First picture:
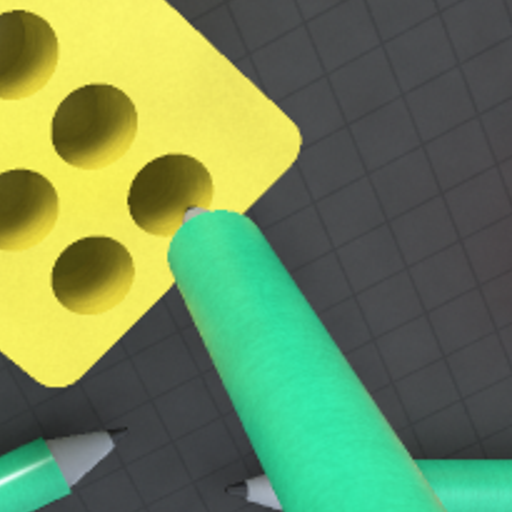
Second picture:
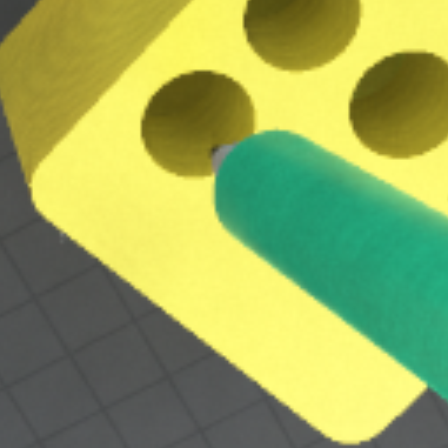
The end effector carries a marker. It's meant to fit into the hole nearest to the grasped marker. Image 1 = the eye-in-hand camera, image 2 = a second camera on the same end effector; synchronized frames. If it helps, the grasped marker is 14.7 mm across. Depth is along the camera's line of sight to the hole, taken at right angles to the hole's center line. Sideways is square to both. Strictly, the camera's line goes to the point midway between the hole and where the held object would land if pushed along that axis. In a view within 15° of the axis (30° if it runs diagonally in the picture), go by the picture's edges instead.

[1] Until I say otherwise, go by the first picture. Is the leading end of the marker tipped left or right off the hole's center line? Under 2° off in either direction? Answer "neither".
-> right
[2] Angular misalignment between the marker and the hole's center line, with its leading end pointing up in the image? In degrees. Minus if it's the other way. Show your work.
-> Leading end at [190, 209]
50 mm back along its center line: [267, 344]
If it were straight, that would be at [327, 300]
The difference has a component of 46.6 px down in the image
At about 6.93 px/mm, that's 46.6 / 6.93 = 6.7 mm
Its back end leans asin(6.7 / 50) = 8° that way, so its leading end points up in the image
=> 8
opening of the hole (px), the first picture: [170, 195]
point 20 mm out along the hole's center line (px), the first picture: [213, 224]
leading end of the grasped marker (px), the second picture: [215, 152]
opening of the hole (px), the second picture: [198, 124]
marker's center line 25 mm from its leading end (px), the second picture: [294, 204]
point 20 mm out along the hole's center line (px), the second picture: [232, 182]
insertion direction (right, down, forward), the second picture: [-0.01, -0.35, 0.94]
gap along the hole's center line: 10.0 mm
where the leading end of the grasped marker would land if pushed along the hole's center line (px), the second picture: [198, 124]
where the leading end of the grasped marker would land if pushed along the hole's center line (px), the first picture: [170, 195]
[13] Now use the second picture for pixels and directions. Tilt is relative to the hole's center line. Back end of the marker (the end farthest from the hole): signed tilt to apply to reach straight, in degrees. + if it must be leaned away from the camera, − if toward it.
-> 2°
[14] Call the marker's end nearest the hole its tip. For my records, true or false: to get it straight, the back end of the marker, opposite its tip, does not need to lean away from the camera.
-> False
